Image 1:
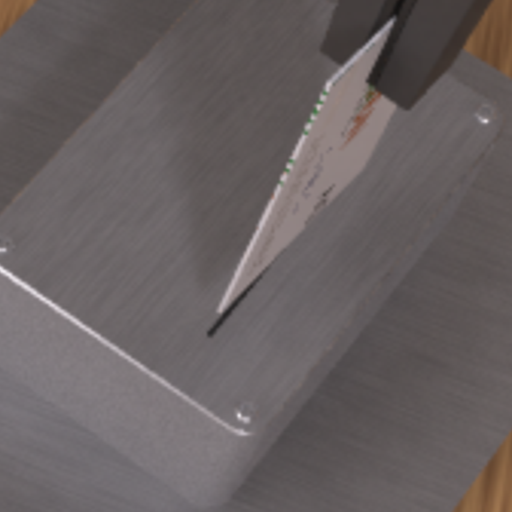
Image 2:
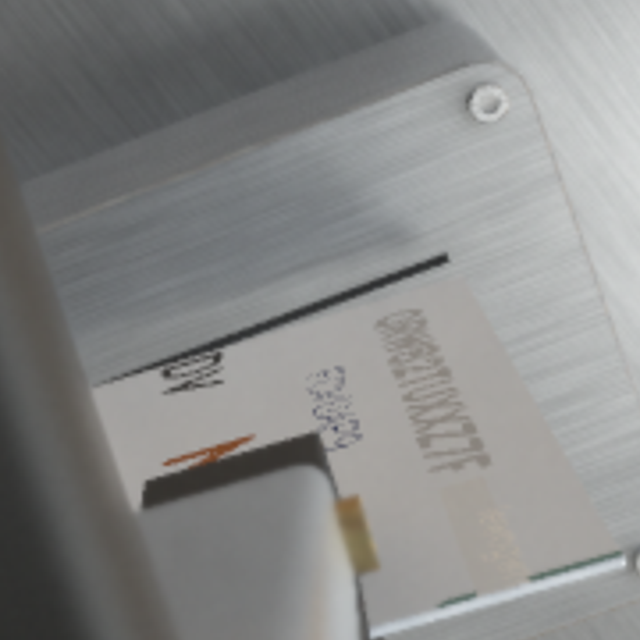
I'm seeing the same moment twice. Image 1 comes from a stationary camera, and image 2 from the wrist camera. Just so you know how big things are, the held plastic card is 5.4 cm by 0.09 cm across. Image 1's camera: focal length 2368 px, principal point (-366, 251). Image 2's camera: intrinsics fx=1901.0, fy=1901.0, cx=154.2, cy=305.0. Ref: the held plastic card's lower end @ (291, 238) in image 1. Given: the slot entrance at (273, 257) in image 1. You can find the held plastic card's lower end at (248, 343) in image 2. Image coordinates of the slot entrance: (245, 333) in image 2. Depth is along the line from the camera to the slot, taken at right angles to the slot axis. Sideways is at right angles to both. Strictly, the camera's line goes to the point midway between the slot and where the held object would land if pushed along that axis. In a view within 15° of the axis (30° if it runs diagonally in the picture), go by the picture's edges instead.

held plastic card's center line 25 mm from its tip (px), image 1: (323, 176)
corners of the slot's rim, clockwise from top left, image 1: (331, 183), (335, 186), (213, 334), (208, 331)
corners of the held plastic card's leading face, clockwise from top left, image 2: (47, 400), (451, 278), (453, 285), (49, 407)
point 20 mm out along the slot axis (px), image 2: (250, 383)
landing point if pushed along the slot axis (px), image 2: (245, 317)
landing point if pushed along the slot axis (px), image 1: (279, 264)
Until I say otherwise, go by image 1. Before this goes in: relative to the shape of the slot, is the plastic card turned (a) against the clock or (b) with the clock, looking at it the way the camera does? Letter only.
b
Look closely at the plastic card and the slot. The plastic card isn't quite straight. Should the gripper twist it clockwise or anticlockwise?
anticlockwise
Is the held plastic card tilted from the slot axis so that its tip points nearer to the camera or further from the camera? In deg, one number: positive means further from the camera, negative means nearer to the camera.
1
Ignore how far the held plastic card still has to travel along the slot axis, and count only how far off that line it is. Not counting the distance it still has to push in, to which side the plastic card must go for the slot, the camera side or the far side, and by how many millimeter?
To the far side, 1.1 mm.
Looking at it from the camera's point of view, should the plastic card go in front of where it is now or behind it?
behind
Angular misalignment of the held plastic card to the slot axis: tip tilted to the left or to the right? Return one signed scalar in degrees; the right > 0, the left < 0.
0
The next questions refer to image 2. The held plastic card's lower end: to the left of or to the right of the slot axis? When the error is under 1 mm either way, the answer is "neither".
neither
